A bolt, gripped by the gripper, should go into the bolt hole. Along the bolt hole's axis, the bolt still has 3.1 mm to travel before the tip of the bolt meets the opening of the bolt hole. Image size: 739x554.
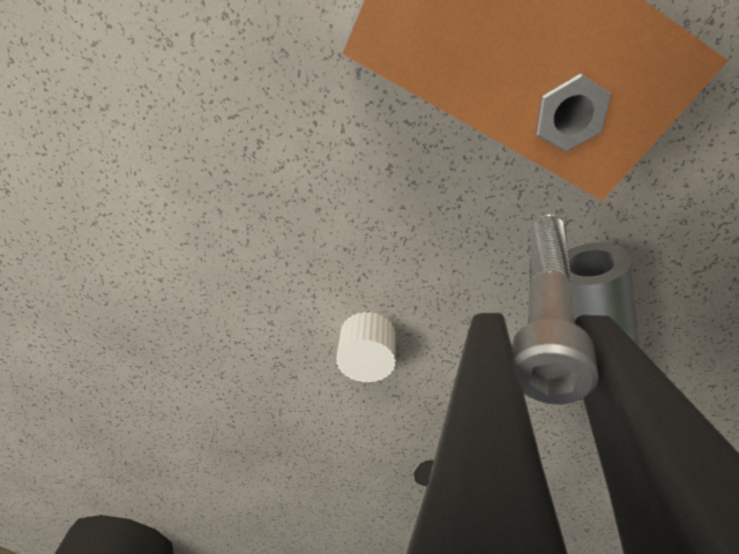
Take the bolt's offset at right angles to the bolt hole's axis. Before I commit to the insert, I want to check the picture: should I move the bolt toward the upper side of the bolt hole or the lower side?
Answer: Move it toward the upper side in the picture.
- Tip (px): (548, 228)
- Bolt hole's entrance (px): (573, 115)
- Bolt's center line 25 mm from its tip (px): (549, 282)
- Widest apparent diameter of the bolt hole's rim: 45 px
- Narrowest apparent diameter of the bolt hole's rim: 35 px
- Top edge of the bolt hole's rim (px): (578, 94)
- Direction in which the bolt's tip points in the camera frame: [0.32, -0.53, 0.79]
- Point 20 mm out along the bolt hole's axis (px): (611, 142)
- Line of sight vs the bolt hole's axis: 25 degrees
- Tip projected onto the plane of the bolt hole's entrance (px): (544, 222)
